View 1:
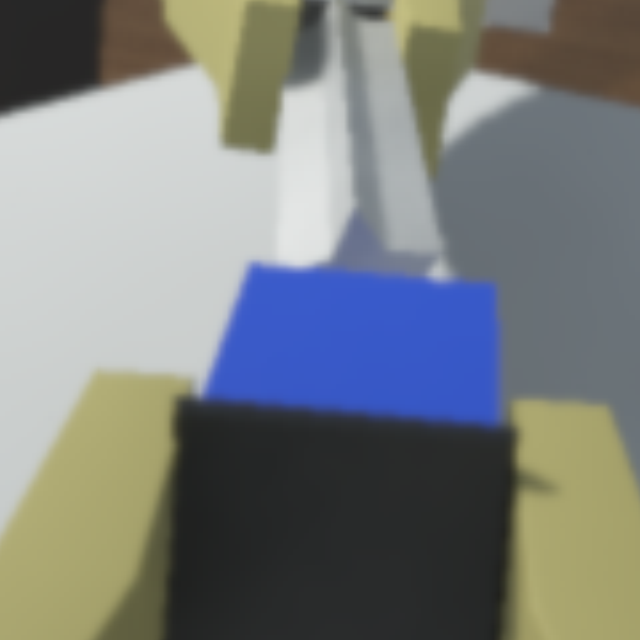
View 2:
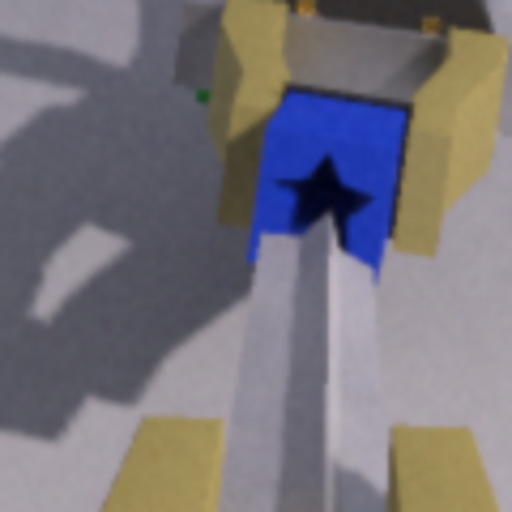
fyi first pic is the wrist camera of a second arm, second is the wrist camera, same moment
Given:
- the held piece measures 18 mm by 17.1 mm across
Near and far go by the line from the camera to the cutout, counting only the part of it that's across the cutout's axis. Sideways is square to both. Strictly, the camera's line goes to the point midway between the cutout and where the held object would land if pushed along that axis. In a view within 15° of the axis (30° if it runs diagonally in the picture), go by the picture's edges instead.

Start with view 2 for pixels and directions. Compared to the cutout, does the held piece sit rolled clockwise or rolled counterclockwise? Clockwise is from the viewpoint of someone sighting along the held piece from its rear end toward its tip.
clockwise

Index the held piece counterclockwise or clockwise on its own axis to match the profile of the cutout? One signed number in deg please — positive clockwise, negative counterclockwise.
-10

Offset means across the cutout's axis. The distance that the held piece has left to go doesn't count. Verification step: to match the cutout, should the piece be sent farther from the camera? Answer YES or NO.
NO

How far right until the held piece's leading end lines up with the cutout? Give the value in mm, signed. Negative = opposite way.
-2.2
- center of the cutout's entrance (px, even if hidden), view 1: (362, 400)
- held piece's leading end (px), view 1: (362, 291)
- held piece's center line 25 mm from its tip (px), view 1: (355, 205)
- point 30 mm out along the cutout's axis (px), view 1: (383, 267)
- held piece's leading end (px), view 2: (311, 269)
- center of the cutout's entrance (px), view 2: (321, 205)
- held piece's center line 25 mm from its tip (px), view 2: (307, 337)
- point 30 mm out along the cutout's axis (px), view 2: (296, 265)
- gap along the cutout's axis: 26.6 mm
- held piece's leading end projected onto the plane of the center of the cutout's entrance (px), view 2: (331, 215)
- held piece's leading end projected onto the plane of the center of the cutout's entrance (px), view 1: (340, 413)

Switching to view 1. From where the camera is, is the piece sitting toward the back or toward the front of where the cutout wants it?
back

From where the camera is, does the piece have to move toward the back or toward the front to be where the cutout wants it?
front
